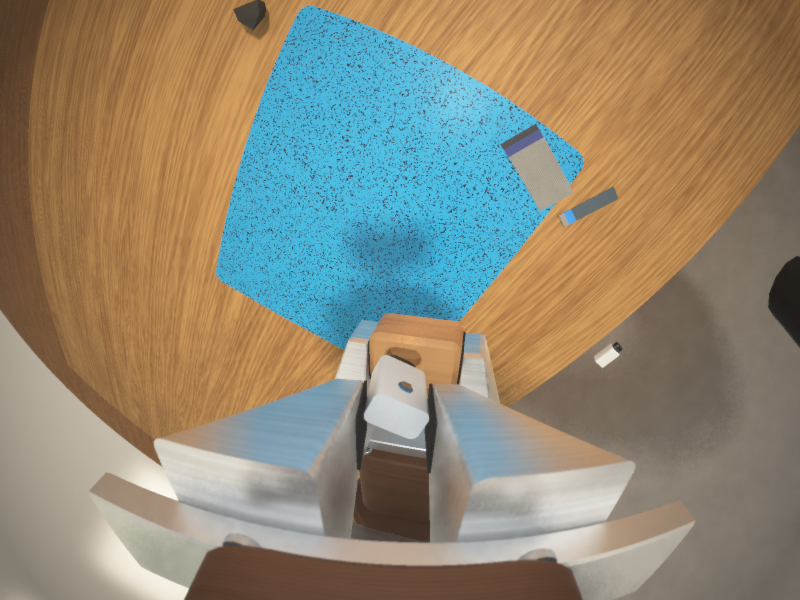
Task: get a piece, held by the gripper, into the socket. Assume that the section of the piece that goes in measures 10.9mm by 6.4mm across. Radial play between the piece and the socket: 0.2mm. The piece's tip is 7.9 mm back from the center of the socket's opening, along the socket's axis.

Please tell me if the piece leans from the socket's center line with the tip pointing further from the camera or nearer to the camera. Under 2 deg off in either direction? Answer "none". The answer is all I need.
Further

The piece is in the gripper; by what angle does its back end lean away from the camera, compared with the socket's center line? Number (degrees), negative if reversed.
-11

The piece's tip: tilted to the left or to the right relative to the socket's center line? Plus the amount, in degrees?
Left, 8 deg
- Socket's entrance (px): x=402, y=358

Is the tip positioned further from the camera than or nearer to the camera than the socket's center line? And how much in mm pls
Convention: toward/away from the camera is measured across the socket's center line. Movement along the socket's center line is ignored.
Nearer, 2.3 mm

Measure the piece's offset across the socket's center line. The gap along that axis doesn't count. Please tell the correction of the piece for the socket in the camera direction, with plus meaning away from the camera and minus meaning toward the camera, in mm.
+2.3 mm

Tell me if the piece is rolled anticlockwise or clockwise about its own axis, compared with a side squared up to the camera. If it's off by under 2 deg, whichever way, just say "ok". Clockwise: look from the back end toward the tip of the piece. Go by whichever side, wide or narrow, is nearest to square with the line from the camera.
Clockwise
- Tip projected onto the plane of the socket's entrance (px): x=404, y=352
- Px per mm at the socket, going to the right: 3.1

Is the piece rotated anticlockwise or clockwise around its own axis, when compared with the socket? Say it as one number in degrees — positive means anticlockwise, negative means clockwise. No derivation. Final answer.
-24

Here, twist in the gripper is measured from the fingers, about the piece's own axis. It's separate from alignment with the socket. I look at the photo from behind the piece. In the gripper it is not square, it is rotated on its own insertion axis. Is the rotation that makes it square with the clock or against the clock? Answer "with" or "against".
against

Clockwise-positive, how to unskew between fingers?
-24°
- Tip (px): x=398, y=366
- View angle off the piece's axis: 27 deg
